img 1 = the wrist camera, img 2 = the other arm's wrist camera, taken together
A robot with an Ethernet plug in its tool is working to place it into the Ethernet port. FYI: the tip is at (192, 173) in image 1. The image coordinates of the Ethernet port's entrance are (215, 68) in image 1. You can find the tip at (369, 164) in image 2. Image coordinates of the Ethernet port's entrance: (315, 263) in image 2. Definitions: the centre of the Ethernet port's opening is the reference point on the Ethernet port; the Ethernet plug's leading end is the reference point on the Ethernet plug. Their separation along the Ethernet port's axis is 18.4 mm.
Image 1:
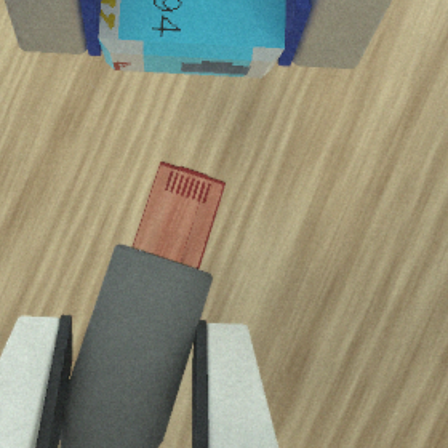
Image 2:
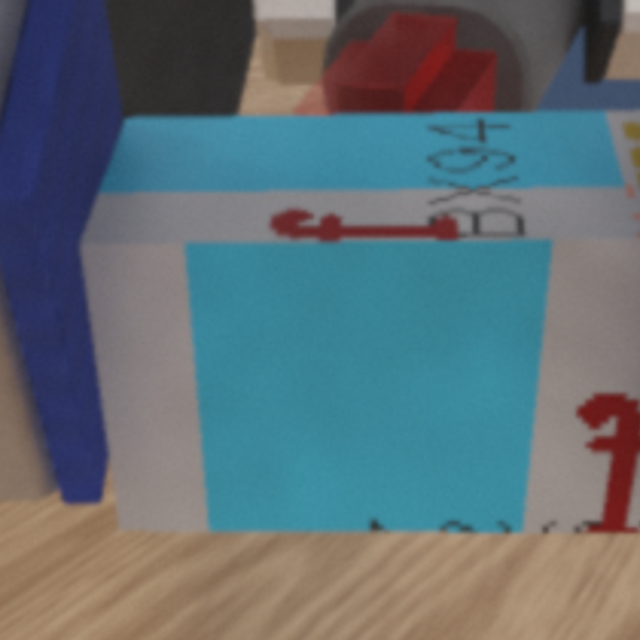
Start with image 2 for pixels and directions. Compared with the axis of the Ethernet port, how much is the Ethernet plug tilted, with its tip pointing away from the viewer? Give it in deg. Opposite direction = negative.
2
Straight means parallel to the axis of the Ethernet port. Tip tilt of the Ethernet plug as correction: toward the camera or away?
As correction, the tip should be tilted 2° toward the camera.
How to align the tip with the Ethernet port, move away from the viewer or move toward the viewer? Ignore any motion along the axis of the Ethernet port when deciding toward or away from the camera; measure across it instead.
Toward
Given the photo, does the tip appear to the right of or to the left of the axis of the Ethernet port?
Right
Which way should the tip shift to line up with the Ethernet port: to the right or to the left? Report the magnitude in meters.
0.003 m left
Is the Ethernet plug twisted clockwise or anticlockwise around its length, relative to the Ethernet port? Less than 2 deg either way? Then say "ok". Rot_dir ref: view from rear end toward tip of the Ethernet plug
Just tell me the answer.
ok
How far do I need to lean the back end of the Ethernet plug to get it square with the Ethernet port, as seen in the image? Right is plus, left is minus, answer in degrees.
-15°
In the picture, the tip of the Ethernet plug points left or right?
left
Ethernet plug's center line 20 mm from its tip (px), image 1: (155, 287)
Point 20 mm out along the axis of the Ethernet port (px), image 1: (210, 183)
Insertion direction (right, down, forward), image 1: [0.04, -0.98, 0.21]
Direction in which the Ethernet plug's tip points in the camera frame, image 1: [0.30, -0.93, 0.23]
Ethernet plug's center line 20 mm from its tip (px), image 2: (438, 67)
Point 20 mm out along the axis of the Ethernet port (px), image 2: (327, 142)
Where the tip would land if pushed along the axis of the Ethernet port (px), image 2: (364, 278)
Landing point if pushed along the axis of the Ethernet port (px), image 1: (197, 69)
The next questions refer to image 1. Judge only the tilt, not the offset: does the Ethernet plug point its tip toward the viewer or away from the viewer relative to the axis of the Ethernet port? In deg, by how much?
1 deg away
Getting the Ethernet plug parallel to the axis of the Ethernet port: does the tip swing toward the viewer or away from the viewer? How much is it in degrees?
1 deg toward
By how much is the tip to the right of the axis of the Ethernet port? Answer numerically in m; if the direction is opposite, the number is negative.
-0.003
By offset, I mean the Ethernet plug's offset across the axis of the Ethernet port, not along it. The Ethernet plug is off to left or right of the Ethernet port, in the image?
Left
